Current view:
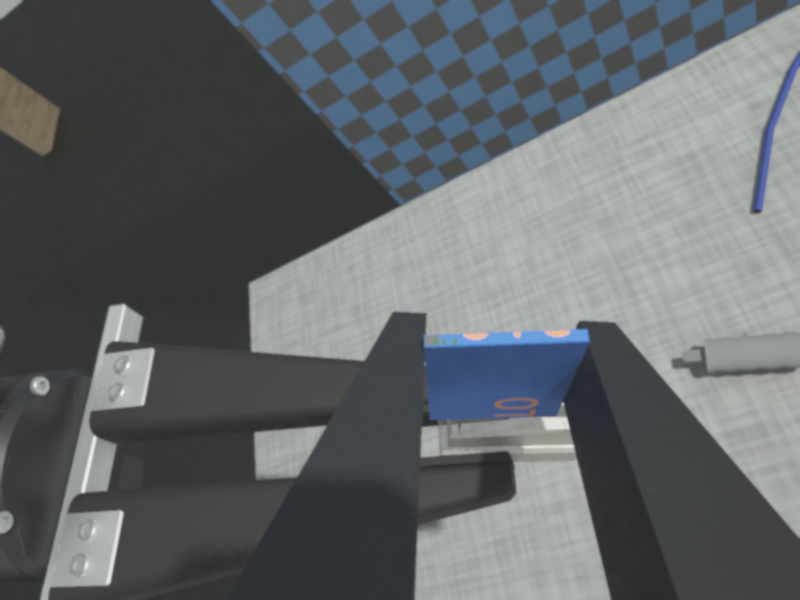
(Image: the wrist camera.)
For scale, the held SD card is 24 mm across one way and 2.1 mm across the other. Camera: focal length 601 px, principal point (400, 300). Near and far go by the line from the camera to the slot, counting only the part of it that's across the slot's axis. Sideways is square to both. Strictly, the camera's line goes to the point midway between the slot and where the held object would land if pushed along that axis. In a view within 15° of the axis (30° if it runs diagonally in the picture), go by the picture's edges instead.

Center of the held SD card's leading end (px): (492, 413)
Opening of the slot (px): (520, 412)
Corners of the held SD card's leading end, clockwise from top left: (429, 410), (554, 406), (556, 417), (430, 420)
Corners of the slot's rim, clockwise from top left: (462, 407), (577, 405), (579, 417), (462, 419)
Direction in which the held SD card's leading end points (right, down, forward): [0.07, 0.51, 0.86]
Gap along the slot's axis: 11.5 mm
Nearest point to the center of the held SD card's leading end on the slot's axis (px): (529, 394)
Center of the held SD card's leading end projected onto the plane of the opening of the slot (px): (485, 429)
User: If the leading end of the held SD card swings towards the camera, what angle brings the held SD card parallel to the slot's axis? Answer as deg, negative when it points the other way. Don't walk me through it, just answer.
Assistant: -1
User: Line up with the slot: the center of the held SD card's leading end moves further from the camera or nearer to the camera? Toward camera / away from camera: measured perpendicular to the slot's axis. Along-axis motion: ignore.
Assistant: Further
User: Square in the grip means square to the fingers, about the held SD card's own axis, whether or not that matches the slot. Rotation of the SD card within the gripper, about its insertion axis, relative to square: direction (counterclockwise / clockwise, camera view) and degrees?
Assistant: counterclockwise, 4°
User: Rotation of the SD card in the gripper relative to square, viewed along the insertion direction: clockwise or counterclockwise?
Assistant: Counterclockwise
